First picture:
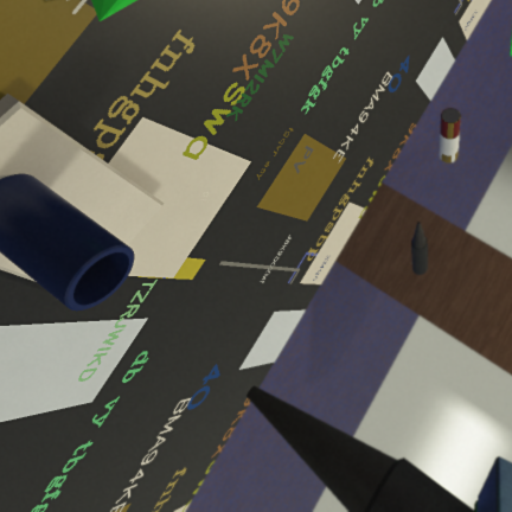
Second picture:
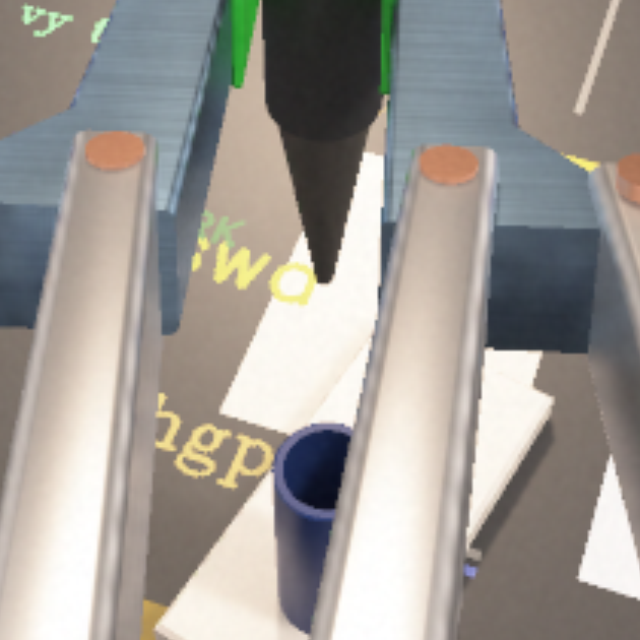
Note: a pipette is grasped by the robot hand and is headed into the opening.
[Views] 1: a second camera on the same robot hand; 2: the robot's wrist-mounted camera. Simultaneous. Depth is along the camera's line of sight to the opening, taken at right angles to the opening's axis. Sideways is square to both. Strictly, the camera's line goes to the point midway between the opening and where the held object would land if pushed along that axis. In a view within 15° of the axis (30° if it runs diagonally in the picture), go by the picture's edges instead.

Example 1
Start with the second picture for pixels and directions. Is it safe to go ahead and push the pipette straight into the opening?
Yes. It's lined up and straight, so push it straight in.
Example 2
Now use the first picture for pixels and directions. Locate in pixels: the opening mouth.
(102, 278)
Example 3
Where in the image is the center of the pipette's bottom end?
(250, 391)
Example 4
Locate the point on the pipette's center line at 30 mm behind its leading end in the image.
(367, 481)
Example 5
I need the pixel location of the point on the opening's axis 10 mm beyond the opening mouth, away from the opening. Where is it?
(132, 301)
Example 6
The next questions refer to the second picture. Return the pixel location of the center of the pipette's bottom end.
(324, 277)
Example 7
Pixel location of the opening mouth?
(327, 469)
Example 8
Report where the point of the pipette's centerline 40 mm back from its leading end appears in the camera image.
(324, 59)
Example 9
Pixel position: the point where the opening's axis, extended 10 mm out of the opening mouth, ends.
(327, 431)
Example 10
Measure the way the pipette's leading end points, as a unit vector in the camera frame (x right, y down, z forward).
[-0.01, 0.74, 0.67]
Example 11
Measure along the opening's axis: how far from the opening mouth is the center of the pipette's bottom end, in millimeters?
45 mm
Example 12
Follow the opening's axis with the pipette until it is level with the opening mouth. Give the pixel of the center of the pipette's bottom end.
(326, 468)
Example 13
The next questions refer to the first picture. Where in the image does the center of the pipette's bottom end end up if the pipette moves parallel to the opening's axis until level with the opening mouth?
(103, 277)
